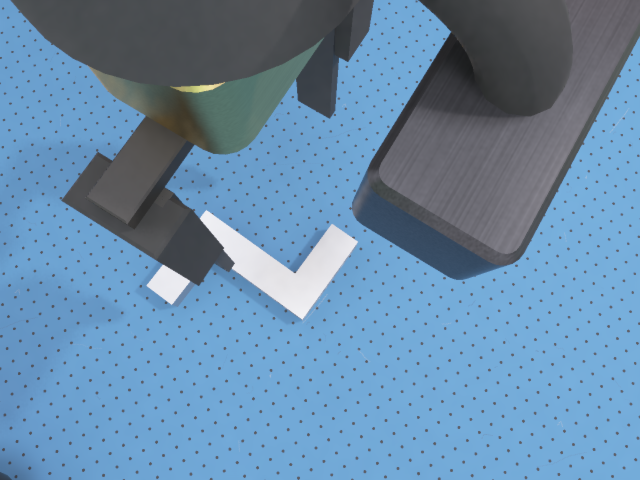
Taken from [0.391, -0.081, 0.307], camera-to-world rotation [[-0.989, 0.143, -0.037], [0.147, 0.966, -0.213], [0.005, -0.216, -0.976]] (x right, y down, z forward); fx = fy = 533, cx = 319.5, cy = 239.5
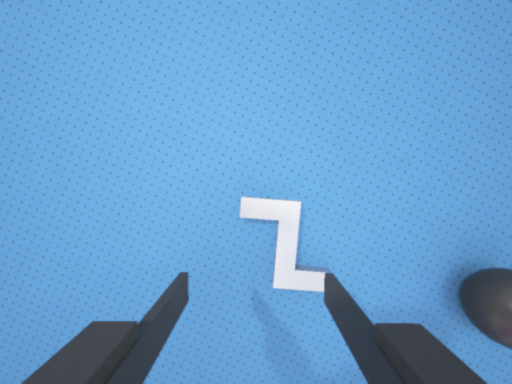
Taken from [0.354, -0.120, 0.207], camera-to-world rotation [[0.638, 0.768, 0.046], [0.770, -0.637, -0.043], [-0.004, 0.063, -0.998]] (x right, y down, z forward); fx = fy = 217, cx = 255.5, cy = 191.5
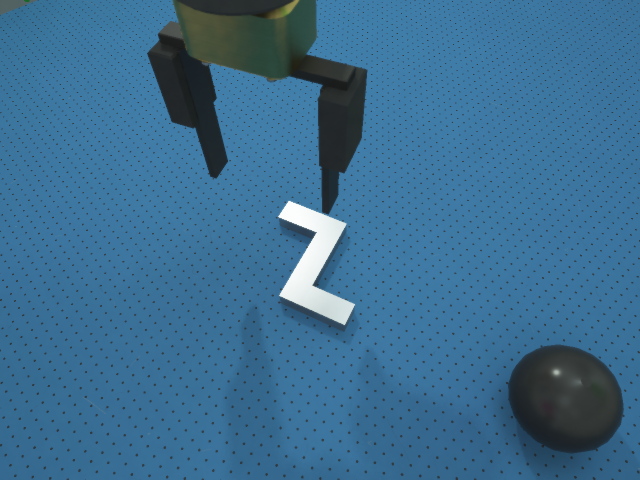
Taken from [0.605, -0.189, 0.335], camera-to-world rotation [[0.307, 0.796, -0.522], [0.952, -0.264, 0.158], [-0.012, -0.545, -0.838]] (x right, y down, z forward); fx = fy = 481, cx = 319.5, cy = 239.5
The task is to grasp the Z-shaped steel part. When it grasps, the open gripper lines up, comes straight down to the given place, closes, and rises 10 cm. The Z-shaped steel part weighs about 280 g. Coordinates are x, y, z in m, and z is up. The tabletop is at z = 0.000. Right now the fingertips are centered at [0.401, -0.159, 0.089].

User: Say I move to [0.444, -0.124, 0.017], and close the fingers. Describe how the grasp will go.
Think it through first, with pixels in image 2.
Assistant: Open fingertips: [273, 258] and [359, 259]
Their height above the table: 0.017 m
Way in: clear.
Between the pads: nothing. They close 0.004 m short of it.
Answer: The fingers miss it, and close on air.
